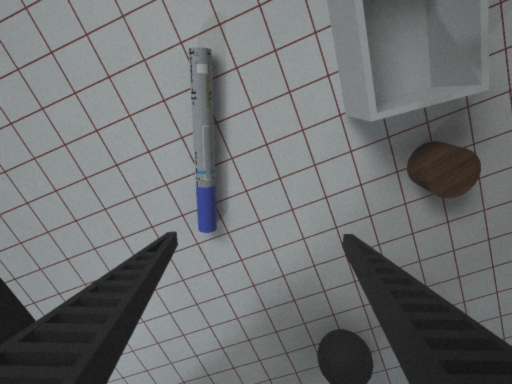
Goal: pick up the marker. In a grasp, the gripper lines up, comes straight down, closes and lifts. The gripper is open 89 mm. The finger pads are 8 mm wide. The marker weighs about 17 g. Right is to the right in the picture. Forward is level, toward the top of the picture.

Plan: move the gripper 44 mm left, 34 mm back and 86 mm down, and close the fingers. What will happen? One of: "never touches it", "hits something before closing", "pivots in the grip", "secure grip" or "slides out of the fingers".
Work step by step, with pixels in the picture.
Open fingertips: [158, 225] and [260, 226]
Their height above the table: 7 mm
Way in: clear.
The fingers overlap it by 9 mm from their tips.
Width at the pads: 15 mm
Once gripped, the pads press on it head-on.
Weight: about 17 g
Center of mass: [204, 148], 68 mm horizontally from the middle of where it's gripped
The pads can hold that.
Answer: secure grip
